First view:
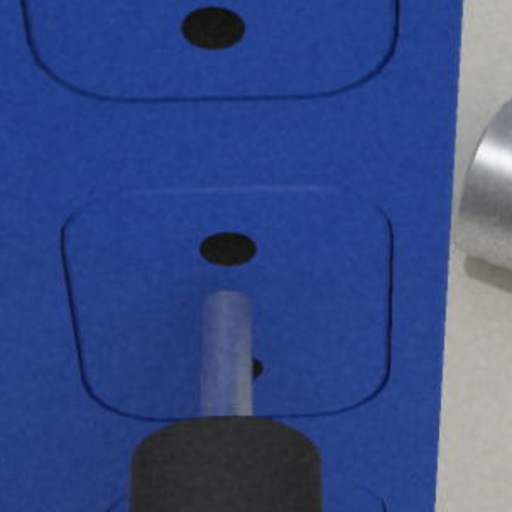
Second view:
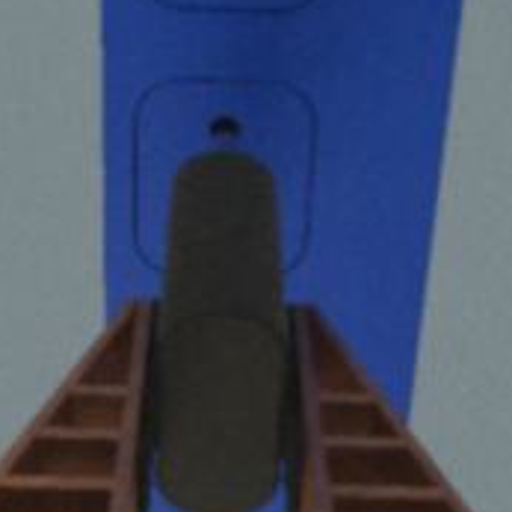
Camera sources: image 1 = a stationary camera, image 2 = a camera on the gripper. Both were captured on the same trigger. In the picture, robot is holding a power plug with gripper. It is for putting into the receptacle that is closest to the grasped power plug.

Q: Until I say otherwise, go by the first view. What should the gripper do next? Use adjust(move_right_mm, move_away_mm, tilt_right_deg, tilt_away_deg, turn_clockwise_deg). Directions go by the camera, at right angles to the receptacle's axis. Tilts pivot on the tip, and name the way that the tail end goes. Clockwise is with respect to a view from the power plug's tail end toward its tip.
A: adjust(0.0, -0.4, 0, 0, 0)
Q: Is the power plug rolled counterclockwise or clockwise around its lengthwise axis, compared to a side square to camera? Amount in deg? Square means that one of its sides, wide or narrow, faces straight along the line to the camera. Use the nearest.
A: Counterclockwise, 3 degrees
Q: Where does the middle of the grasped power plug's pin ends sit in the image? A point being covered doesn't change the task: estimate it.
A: (232, 361)
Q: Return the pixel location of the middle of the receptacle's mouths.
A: (232, 311)
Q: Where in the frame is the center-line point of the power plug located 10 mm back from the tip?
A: (231, 455)
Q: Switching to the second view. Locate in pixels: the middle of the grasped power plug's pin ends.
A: (222, 195)
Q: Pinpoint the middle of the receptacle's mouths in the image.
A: (222, 182)
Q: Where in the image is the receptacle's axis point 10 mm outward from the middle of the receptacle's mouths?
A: (222, 211)
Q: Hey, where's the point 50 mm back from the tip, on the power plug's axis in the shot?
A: (220, 377)
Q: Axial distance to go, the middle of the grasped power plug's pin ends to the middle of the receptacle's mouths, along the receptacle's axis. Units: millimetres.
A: 5.4 mm
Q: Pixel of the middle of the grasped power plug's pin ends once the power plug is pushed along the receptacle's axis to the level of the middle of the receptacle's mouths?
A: (223, 180)
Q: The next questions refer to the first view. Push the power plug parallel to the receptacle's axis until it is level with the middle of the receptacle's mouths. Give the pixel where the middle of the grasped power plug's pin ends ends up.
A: (232, 313)
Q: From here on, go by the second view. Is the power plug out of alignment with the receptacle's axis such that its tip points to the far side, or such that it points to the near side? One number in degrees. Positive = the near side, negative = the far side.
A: 0
